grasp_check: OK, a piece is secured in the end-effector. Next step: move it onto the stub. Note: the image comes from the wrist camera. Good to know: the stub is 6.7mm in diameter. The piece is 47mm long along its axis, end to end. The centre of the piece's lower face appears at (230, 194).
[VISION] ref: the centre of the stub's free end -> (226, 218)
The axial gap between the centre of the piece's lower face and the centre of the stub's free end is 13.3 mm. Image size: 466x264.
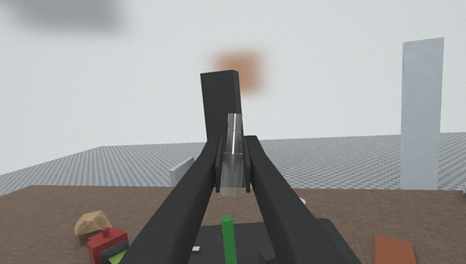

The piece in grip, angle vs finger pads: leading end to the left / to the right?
Left
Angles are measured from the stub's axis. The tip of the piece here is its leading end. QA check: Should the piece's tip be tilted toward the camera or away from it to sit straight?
The tip should be tilted 7.9° away from the camera.
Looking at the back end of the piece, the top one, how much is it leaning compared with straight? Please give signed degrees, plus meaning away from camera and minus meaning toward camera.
+7.9°
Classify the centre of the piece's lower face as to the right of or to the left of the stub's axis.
Right
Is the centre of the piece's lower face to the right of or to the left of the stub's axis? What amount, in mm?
Right, 3.5 mm
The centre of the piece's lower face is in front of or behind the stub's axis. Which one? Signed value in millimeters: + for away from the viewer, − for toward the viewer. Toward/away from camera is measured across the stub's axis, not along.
3.1
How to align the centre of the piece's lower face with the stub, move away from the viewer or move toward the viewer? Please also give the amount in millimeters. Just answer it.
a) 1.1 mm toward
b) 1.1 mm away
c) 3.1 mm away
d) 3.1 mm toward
d
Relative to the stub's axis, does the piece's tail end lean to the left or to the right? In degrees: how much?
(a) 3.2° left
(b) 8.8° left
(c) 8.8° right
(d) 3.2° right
c
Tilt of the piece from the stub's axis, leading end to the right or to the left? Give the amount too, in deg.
Left, 8.8°
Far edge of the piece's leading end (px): (230, 191)
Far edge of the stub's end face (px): (226, 215)
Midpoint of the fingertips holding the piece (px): (232, 145)
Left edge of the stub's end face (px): (221, 219)
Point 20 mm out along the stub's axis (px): (223, 186)
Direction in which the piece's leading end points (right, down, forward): [-0.06, 1.00, 0.01]
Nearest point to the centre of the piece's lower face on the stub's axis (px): (224, 197)
